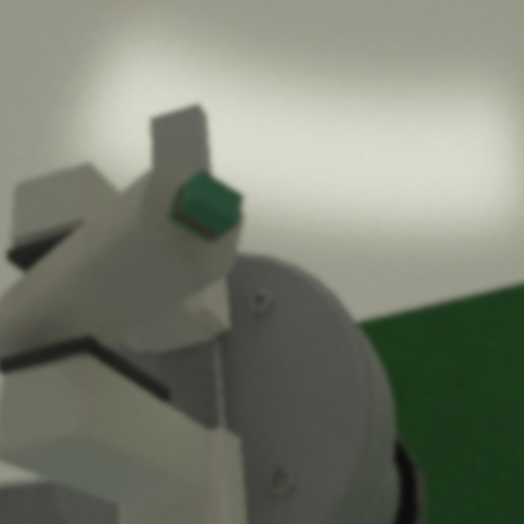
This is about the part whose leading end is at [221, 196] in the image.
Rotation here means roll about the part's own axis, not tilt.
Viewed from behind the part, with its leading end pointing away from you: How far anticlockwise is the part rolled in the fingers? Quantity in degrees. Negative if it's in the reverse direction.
17
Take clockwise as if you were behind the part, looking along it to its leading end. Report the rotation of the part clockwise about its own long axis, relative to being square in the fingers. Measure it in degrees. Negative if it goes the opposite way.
-17
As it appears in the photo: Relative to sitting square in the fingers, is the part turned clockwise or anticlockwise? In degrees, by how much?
17 deg clockwise
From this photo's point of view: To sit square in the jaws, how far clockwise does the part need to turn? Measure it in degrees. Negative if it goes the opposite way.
-17
